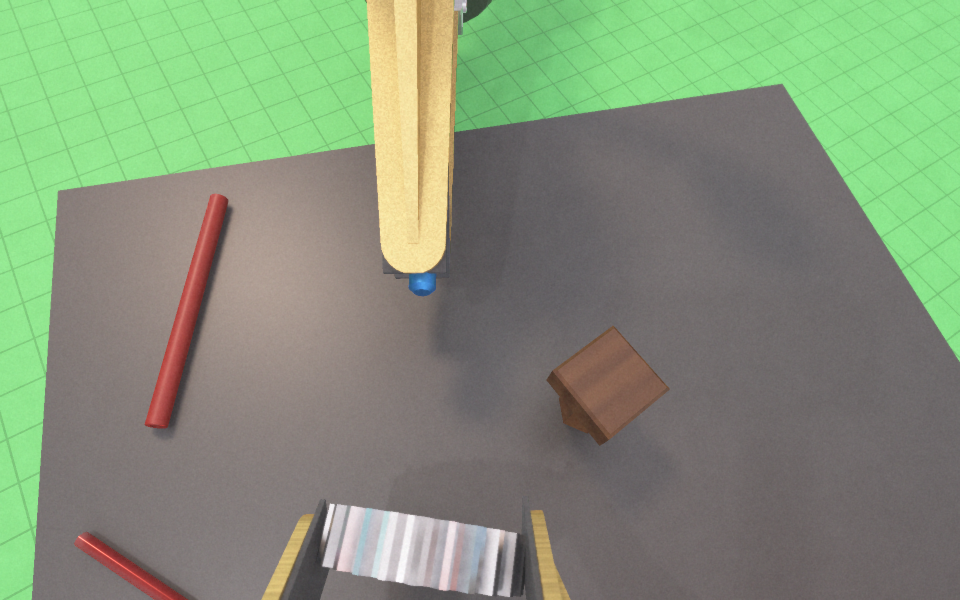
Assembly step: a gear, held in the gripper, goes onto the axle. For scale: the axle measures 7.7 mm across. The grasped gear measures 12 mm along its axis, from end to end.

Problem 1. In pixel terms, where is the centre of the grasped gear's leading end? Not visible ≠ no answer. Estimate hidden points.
(429, 520)

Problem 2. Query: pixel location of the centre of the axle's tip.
(422, 292)

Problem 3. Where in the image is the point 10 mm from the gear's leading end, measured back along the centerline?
(421, 566)

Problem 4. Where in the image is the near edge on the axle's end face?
(422, 289)

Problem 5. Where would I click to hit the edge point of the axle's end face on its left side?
(413, 292)

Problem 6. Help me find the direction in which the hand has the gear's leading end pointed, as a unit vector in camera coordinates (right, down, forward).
[0.15, -0.90, 0.40]

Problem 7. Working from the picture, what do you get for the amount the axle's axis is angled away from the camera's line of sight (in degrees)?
65.0 degrees

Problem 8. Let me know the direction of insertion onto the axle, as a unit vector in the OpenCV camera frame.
[-0.02, -0.91, 0.41]

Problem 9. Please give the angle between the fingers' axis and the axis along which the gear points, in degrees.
47.8 degrees

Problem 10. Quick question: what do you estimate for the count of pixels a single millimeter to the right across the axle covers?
3.6

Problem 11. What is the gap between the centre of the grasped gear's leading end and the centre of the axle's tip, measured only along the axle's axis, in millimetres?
59.6 mm

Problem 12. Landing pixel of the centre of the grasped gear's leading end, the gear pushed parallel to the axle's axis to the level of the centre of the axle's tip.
(434, 295)

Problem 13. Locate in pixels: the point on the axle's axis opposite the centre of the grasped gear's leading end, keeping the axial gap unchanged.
(415, 520)

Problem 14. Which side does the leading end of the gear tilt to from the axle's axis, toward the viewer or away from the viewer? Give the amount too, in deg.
Toward, 1.0 degrees

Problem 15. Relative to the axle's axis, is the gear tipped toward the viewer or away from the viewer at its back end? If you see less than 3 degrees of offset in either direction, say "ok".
ok

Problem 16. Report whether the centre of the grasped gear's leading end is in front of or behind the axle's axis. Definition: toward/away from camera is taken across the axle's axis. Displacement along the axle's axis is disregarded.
Behind

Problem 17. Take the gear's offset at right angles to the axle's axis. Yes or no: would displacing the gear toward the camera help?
Yes

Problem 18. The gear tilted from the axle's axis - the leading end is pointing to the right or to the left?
Right

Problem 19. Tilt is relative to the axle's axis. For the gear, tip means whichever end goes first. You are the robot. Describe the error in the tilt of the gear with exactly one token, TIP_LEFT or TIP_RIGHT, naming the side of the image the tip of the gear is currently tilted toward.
TIP_RIGHT
